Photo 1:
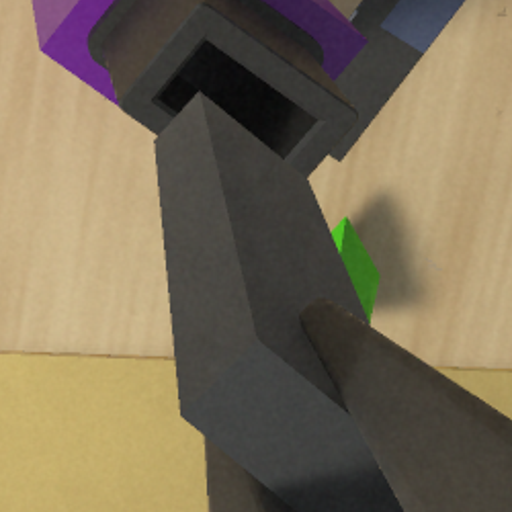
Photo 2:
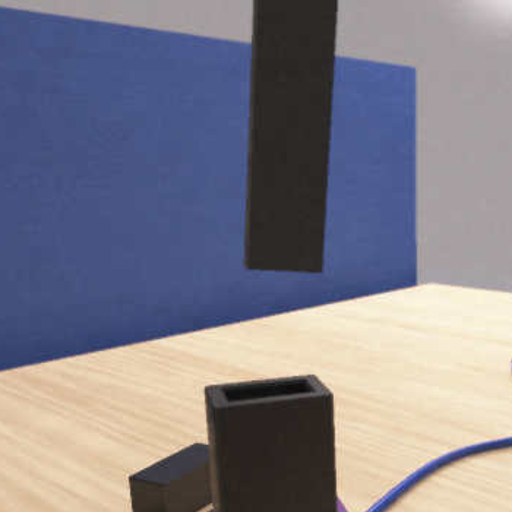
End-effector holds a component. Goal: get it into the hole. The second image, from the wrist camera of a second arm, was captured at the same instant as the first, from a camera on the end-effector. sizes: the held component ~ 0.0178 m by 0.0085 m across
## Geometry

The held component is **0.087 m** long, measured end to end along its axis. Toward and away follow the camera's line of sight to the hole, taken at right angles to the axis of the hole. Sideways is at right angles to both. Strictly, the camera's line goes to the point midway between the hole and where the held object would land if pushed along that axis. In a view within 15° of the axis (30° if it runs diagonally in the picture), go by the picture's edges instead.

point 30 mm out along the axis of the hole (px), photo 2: (260, 268)
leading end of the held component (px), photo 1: (230, 160)
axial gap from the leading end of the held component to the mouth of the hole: 29.4 mm
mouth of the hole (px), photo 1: (238, 110)
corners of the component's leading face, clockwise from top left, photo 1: (199, 90), (308, 180), (261, 228), (153, 140)
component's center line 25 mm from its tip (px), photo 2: (287, 163)
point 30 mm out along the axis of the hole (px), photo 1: (274, 176)
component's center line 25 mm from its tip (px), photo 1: (245, 216)
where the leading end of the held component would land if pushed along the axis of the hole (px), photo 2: (288, 385)
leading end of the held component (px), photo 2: (282, 269)
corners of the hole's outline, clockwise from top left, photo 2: (223, 388), (302, 379), (313, 391), (229, 400)
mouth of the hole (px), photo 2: (267, 389)
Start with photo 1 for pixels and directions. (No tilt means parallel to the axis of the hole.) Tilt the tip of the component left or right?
Left
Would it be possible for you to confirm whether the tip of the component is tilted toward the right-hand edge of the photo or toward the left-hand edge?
It is tilted toward the right-hand edge.
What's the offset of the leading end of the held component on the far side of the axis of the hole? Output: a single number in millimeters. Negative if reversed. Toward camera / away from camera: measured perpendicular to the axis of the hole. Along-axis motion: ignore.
-4.3
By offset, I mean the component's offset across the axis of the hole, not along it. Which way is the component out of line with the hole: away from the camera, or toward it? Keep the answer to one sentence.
It is out of line toward the camera.
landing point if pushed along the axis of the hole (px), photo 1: (199, 97)
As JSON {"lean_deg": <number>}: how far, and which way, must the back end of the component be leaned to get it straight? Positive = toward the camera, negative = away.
{"lean_deg": -5}
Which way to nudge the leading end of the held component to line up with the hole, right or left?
right
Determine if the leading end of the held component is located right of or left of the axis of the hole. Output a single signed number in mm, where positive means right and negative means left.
-3.9
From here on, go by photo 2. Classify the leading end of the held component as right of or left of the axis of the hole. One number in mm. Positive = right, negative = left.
5.2
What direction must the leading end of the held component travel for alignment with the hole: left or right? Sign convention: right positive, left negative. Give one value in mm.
-5.2
